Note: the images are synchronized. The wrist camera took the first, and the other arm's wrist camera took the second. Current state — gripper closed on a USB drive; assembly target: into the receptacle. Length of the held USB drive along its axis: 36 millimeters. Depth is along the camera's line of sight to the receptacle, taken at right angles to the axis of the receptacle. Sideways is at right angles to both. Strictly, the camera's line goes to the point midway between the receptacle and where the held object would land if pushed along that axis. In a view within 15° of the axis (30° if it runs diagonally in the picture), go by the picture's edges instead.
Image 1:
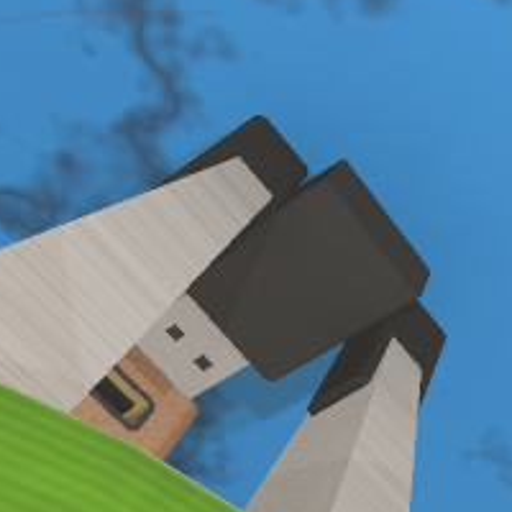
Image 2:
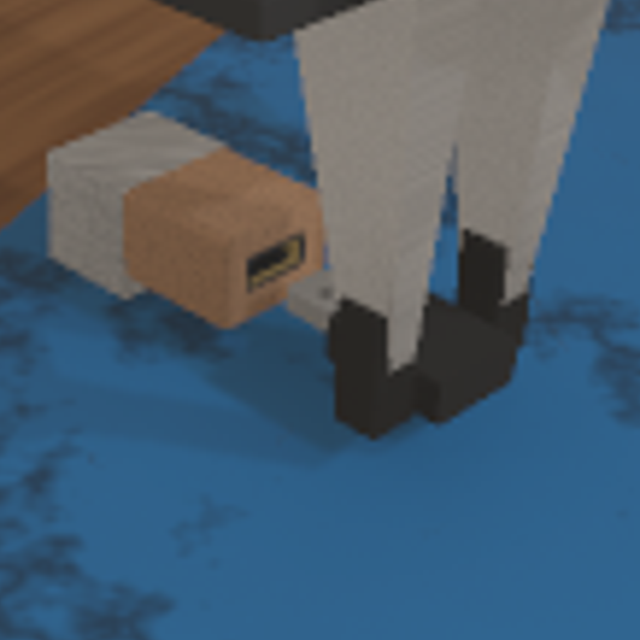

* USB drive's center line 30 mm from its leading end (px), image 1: (343,250)
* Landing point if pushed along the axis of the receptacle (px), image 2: (270,264)
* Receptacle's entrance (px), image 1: (107,383)
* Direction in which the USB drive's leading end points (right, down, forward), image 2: [-0.72, -0.35, 0.60]
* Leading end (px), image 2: (311,285)
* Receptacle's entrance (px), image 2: (275,261)
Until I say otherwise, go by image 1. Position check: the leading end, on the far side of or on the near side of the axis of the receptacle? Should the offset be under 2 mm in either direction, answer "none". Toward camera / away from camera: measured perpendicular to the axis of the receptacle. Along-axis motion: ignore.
none
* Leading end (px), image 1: (163,359)
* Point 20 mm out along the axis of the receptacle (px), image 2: (365,306)
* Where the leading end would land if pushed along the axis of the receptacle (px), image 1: (115,390)
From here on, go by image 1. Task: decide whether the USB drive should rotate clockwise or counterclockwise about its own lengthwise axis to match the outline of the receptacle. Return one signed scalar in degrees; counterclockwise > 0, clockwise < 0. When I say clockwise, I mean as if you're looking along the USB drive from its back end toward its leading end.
0
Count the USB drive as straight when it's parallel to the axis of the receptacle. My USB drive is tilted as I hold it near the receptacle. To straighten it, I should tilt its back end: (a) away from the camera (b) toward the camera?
b
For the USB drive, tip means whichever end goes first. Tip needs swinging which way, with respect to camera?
Away from the camera.
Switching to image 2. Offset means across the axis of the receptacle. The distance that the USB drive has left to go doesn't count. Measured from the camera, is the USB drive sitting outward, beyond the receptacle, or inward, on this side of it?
Inward
